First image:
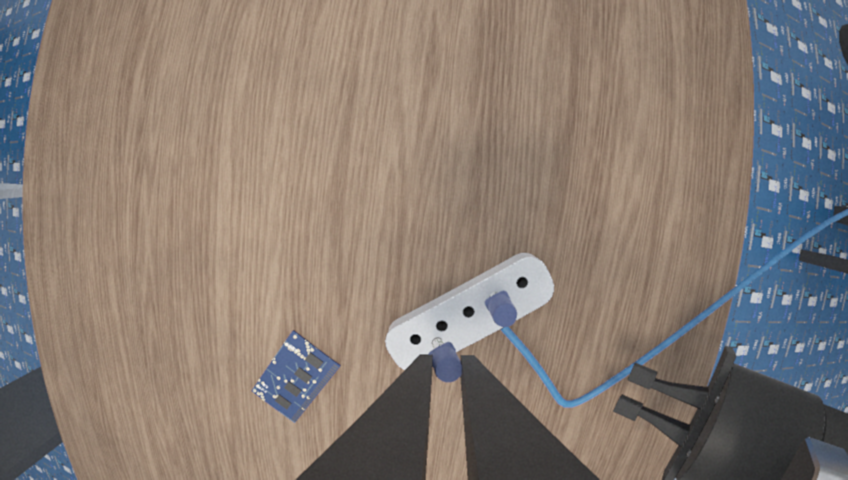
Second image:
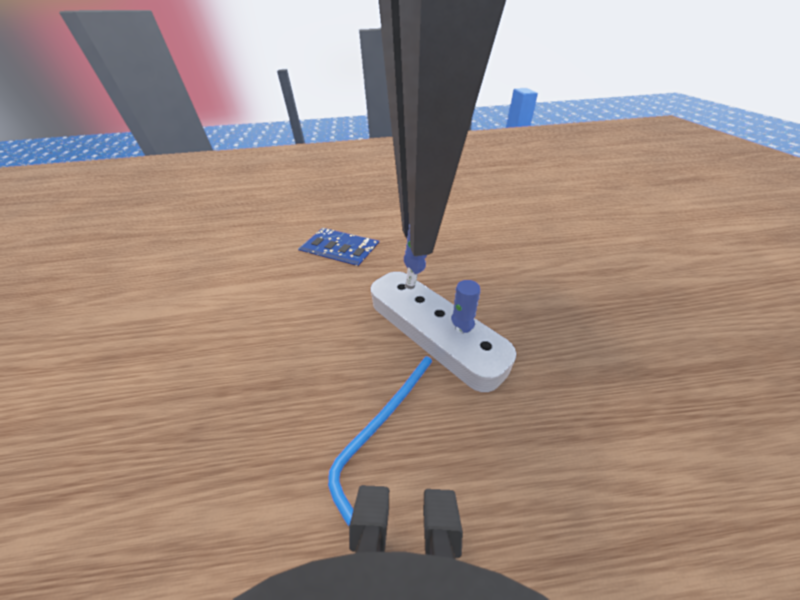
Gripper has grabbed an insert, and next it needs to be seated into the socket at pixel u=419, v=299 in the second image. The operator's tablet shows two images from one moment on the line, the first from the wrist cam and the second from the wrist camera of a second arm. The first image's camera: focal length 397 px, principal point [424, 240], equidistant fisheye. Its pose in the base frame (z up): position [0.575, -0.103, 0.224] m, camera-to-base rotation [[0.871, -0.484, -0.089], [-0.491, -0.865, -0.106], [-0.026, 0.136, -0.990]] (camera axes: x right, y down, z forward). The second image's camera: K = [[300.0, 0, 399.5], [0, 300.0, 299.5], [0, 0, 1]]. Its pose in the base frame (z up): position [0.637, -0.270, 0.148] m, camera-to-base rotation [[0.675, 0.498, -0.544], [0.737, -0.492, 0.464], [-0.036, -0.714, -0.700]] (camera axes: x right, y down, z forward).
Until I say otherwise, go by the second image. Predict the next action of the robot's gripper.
Tilt the insert's tail end 8° to the left and 4° away from the viewer, pivoting on its tip. Shift the insert 6.1 mm to the right and 1.0 mm toward the viewer. Then slide it straight in.
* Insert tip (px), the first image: [437, 342]
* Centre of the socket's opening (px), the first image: [441, 326]
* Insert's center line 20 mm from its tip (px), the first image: [441, 353]
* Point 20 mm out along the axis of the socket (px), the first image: [442, 339]
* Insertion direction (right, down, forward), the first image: [0.03, -0.14, 0.99]
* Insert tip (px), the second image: [410, 286]
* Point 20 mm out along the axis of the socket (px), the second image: [420, 275]
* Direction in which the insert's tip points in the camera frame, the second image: [-0.10, 0.66, 0.75]
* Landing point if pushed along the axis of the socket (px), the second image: [410, 298]
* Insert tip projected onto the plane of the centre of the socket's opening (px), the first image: [437, 335]
